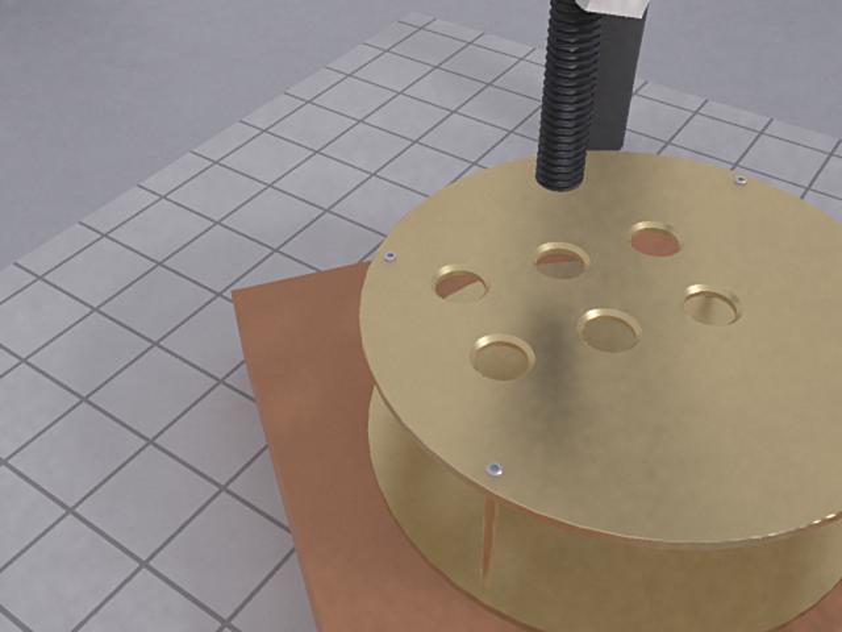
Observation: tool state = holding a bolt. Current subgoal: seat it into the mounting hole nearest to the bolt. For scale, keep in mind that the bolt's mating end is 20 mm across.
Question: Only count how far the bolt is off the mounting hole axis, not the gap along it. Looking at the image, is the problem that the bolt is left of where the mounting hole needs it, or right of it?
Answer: It's left of it.

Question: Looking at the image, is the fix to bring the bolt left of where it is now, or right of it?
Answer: The fix is to bring it right.
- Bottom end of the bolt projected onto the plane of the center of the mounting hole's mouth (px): [550, 256]
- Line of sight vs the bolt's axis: 56 deg
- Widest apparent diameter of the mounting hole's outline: 50 px
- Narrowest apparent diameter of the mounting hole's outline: 31 px
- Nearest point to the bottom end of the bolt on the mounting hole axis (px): [569, 182]
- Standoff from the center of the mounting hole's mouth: 40 mm
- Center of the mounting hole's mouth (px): [560, 260]
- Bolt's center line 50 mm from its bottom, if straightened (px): [571, 65]
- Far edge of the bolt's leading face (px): [560, 166]
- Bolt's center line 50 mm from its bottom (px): [571, 65]
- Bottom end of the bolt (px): [558, 179]
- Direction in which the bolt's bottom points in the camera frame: [0.01, 0.73, 0.68]

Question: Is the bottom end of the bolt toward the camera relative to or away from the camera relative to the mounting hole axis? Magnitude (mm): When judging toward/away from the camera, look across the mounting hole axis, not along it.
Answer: Away, 2 mm

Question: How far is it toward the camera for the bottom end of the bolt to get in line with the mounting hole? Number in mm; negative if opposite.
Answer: 2
